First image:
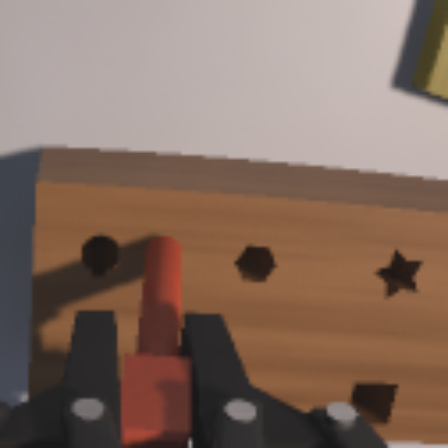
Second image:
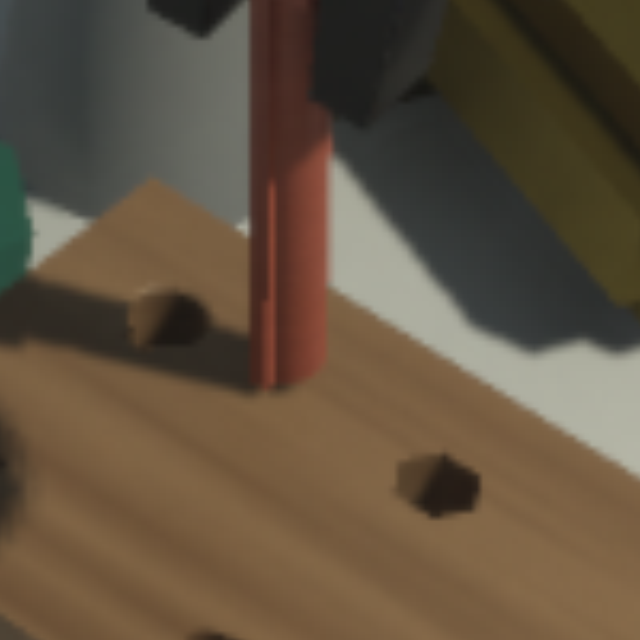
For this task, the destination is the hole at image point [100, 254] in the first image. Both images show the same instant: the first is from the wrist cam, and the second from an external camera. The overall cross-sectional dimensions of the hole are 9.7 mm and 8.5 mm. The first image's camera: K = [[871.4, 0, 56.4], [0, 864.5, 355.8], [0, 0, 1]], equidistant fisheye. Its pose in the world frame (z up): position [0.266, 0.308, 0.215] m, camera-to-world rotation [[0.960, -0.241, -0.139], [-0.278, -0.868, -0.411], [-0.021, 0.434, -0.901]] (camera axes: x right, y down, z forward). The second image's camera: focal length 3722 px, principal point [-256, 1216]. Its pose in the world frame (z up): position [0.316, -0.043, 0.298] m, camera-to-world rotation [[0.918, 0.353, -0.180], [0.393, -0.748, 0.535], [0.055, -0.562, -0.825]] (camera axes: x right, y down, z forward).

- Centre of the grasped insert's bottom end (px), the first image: [164, 252]
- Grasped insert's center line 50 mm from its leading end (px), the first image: [155, 384]
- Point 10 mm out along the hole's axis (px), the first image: [101, 270]
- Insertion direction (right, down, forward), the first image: [0.02, -0.43, 0.90]
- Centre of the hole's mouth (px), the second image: [168, 315]
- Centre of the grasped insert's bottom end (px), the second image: [287, 356]
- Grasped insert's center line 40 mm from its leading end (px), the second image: [292, 39]
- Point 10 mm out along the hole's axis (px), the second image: [183, 239]
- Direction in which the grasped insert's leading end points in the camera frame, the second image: [0.11, 0.54, 0.84]
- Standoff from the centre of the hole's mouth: 2.0 mm
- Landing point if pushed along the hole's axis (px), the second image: [284, 371]
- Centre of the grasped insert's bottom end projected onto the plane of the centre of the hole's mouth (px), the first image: [163, 249]
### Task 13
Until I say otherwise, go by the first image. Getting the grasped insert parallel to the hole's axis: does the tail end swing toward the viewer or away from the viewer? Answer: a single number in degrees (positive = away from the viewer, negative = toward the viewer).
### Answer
-6
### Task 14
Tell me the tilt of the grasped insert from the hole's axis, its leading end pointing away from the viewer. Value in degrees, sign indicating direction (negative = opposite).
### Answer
-6
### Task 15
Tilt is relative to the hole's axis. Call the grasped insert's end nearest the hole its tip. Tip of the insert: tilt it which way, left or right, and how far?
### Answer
8° to the left
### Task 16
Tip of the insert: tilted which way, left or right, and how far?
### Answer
8° to the right
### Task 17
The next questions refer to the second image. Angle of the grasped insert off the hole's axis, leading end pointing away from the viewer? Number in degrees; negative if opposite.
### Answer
4
